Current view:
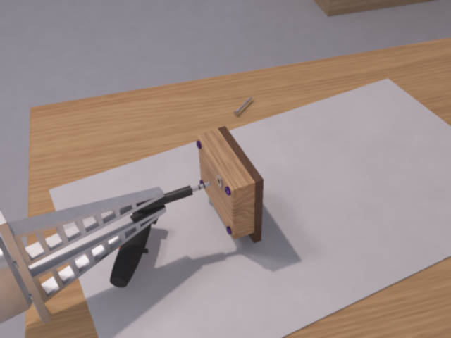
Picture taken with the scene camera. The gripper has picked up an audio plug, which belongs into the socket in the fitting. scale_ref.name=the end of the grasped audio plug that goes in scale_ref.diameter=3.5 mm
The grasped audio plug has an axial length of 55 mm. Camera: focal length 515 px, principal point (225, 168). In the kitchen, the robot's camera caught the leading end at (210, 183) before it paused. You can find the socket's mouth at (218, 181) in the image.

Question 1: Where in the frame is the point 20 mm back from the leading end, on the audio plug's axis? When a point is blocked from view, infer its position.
(183, 192)

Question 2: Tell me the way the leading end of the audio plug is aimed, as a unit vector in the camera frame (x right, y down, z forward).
[0.94, -0.31, 0.13]

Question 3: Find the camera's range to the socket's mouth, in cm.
36.8 cm

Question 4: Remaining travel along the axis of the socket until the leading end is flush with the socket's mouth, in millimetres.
7 mm

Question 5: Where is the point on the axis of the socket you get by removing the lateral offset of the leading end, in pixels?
(210, 183)

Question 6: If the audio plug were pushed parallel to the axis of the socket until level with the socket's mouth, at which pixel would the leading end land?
(218, 181)

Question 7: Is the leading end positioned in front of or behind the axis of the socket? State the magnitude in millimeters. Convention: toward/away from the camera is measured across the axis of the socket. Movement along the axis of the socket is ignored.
Hard to tell from this view: probably between 6 mm in front and 6 mm behind. A closer look or another angle would help.

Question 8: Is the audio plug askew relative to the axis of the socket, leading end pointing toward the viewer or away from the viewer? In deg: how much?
9.0° toward
